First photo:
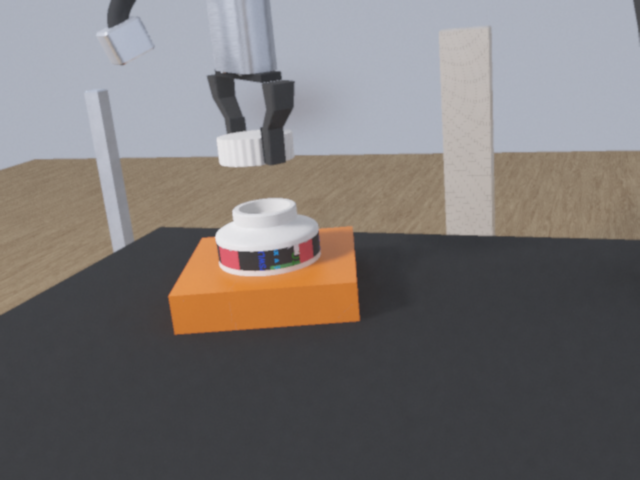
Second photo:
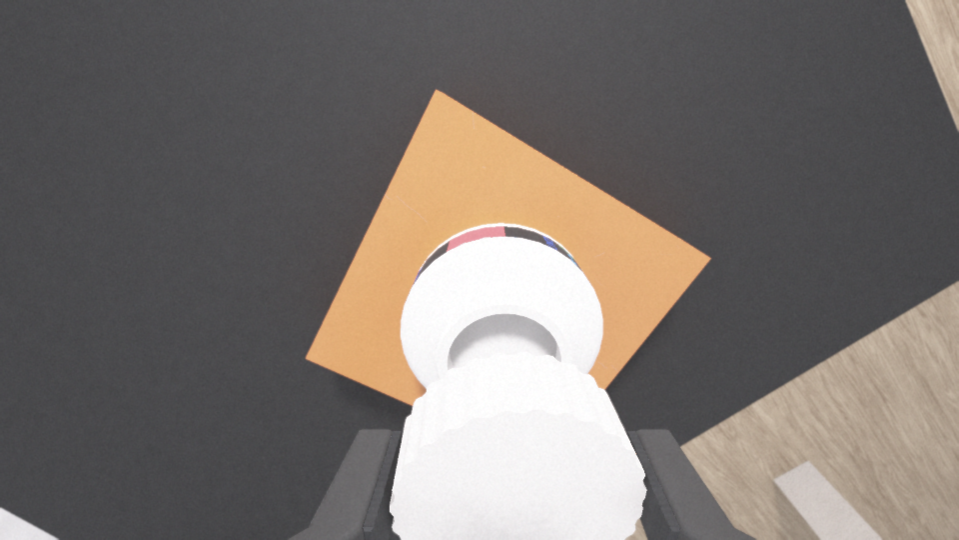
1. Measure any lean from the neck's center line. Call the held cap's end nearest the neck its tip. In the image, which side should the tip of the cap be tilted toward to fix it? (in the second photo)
Right
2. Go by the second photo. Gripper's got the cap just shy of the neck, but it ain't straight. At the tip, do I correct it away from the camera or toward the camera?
Away
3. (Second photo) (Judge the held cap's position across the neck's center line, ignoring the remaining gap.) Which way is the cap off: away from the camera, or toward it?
toward
